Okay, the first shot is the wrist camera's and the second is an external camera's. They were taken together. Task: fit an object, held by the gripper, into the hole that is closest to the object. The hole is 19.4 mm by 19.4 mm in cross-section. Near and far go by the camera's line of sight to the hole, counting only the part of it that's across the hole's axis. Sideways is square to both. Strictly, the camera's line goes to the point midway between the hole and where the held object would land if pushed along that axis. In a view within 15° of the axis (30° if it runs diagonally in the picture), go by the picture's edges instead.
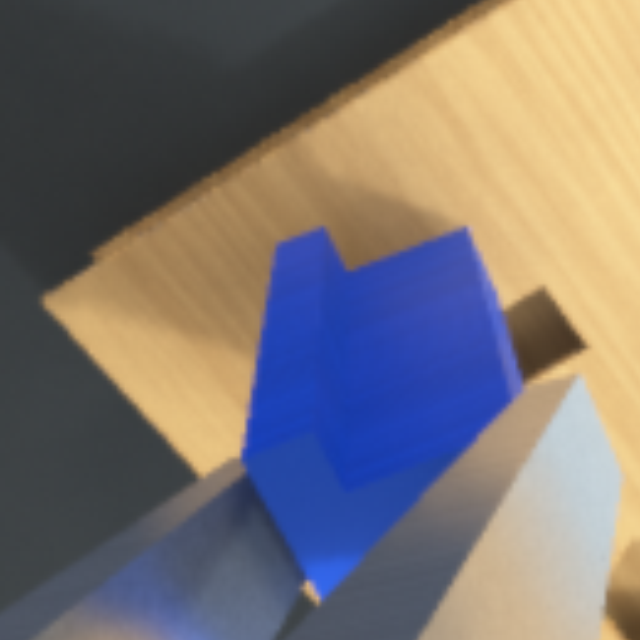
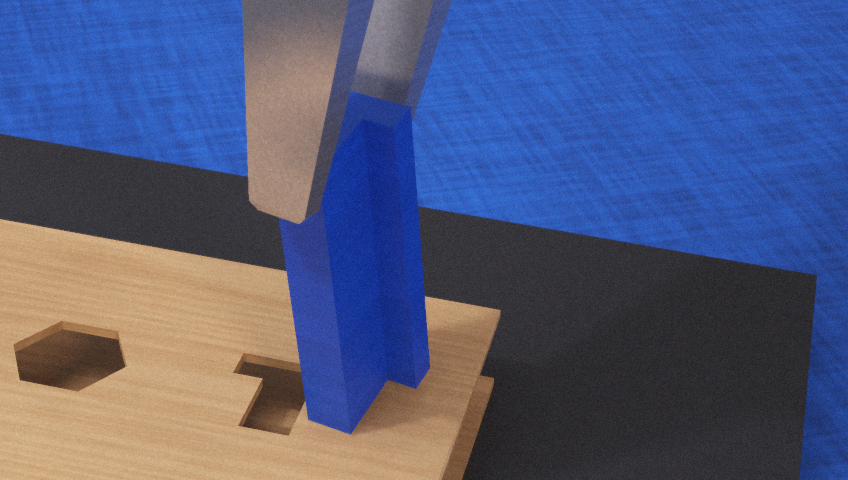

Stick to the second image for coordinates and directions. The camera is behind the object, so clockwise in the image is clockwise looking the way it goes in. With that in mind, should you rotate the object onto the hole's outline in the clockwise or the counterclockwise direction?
Rotate it in the counterclockwise direction.
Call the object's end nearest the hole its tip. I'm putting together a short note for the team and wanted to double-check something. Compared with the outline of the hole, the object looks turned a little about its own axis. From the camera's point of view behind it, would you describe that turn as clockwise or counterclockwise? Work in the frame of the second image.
Clockwise
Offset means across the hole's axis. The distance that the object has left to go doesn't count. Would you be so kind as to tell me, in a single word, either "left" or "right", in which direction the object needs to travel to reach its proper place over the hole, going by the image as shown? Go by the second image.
left
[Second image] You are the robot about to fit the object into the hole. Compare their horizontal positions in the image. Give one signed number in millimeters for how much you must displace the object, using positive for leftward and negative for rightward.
+12.7 mm
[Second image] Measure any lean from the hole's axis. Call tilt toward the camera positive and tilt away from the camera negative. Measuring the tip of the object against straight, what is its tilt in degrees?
-9°
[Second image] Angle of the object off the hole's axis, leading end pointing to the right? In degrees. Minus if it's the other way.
7
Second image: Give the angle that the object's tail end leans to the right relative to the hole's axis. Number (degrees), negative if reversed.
-7
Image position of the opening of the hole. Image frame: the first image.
(494, 359)
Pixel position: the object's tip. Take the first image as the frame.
(400, 291)
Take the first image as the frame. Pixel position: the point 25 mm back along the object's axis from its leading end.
(407, 371)
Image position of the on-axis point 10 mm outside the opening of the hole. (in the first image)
(483, 395)
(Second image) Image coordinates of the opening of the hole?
(280, 396)
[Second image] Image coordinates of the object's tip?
(355, 388)
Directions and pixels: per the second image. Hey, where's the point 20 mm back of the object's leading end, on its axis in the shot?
(346, 304)
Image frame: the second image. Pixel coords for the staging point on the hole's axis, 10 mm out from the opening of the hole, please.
(281, 348)
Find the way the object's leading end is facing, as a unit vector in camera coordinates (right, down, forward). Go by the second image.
[0.05, 0.74, 0.67]
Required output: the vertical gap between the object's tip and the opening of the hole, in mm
2.1 mm
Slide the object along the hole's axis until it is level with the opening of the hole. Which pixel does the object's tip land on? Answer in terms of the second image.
(355, 398)
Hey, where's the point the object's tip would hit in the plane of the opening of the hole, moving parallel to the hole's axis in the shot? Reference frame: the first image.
(403, 285)
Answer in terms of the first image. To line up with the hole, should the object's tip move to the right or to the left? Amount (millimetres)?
Right, 11.9 mm
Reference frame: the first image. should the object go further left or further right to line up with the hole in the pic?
further right
